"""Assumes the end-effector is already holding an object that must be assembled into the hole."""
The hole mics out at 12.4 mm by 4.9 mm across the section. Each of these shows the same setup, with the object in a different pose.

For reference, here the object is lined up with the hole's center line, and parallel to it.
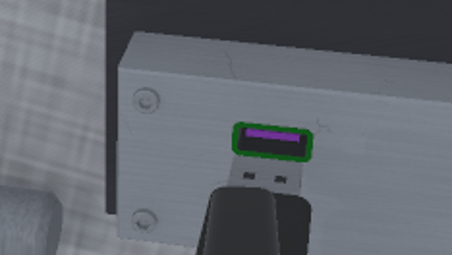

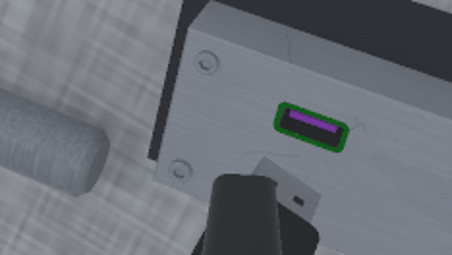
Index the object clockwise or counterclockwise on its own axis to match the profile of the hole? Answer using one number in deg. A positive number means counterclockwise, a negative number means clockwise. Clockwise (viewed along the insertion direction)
16
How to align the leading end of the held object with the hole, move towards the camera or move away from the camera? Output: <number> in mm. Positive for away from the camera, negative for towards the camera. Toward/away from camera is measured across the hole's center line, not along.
3
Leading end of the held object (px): [286, 183]
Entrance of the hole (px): [310, 127]

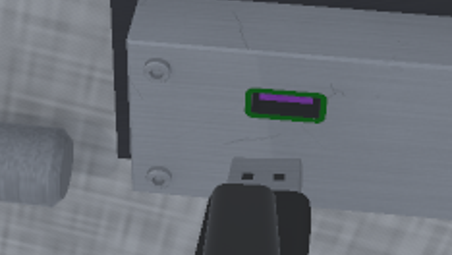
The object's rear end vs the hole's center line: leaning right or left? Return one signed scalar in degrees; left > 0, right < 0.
2
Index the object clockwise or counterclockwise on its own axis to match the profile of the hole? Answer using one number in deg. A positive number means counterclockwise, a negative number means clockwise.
-7
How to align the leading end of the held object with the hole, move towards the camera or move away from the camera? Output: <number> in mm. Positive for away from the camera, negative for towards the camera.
-5
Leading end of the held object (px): [267, 168]
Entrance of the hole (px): [285, 105]

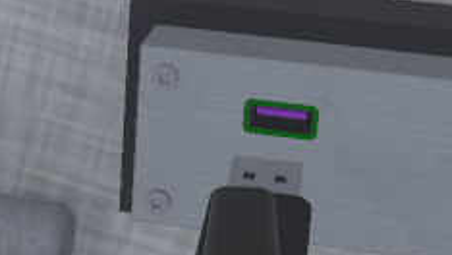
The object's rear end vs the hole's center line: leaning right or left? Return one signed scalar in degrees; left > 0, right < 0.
-3
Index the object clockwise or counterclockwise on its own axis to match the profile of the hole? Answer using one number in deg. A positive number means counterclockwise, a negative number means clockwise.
0
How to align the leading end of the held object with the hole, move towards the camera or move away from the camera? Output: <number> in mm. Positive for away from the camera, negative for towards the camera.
0
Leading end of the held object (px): [267, 169]
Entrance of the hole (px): [280, 119]

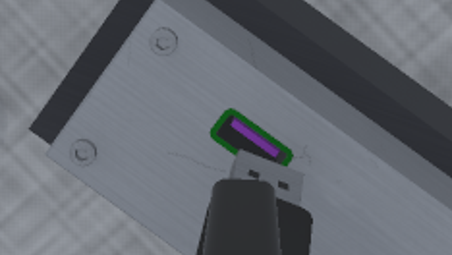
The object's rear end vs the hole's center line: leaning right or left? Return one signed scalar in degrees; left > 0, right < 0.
-4
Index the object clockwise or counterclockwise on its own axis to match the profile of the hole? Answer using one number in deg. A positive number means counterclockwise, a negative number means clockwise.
-14
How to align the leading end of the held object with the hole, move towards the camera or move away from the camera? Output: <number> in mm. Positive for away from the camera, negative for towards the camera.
-2
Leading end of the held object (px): [267, 170]
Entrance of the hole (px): [251, 144]

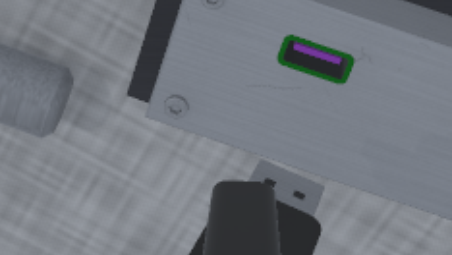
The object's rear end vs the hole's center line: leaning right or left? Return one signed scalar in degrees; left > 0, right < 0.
10
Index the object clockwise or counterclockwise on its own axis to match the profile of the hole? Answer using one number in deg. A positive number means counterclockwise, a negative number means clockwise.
-2
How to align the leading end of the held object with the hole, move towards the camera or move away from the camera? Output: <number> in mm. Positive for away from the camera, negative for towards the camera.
-7
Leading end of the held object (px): [289, 182]
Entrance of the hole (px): [315, 59]
